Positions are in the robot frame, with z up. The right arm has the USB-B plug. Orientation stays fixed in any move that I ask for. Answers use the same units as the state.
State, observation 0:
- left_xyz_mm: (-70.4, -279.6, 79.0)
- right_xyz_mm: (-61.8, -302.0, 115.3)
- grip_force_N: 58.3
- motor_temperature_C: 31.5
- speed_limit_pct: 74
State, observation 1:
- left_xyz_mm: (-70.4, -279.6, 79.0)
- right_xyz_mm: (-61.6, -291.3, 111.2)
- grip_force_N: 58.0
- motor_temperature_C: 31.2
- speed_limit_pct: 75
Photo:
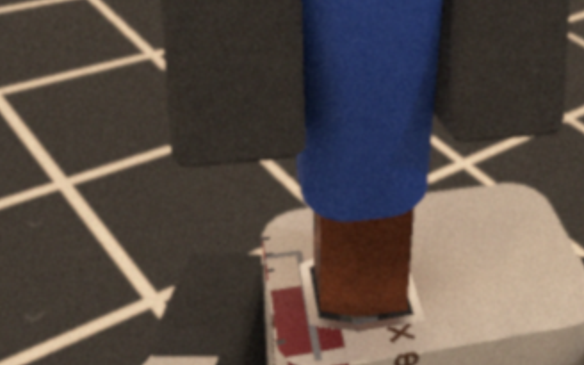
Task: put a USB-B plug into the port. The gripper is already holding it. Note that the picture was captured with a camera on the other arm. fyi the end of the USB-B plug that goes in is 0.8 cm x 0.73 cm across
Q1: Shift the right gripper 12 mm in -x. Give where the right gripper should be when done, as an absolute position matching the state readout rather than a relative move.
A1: (-73.6, -291.3, 111.2)
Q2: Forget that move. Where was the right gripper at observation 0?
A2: (-61.8, -302.0, 115.3)
